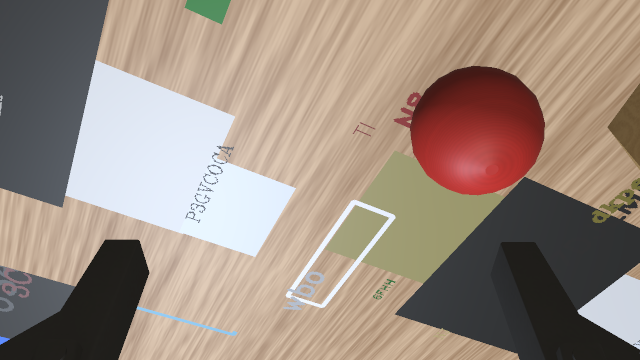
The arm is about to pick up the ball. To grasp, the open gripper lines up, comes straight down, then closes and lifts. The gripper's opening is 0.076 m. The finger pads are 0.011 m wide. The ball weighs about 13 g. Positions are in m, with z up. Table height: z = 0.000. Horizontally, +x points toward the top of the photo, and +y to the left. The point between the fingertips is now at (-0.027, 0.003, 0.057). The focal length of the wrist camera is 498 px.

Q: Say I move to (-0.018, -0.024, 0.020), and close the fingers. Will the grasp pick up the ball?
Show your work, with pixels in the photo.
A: Open fingertips: (280, 133) and (569, 135)
Their height above the table: 0.020 m
Way in: clear.
The fingers overlap it by 0.014 m from their tips.
Width at the pads: 0.033 m
Once gripped, the pads press on it about 10° from head-on.
Weight: about 13 g
Center of mass: (474, 131), 0.001 m horizontally from the middle of where it's gripped
The pads can hold that.
Answer: Yes
